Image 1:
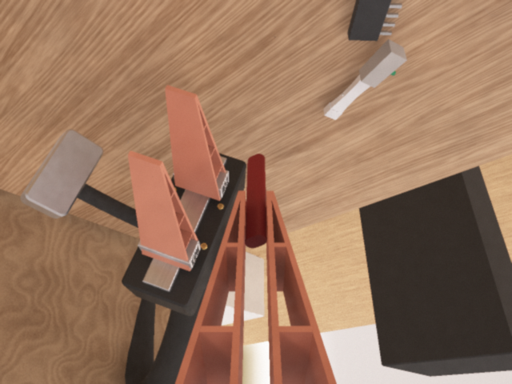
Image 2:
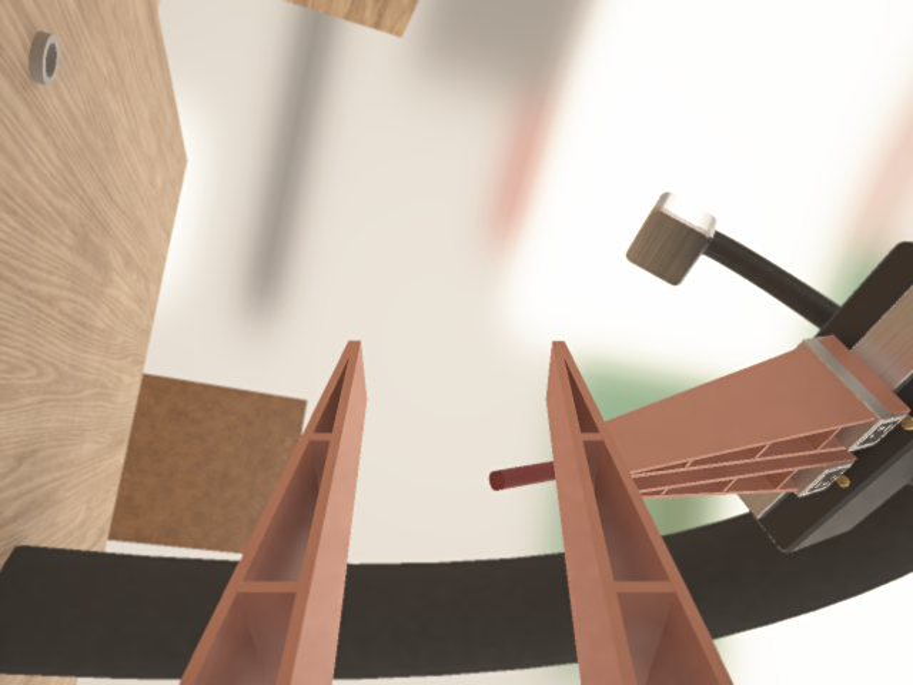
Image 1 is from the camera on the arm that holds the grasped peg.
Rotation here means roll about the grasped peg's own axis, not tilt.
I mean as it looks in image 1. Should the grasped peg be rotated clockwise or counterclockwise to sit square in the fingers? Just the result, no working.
clockwise
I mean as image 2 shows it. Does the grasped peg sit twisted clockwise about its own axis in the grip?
yes
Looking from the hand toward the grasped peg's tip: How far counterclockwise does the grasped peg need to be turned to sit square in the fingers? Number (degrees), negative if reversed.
-30
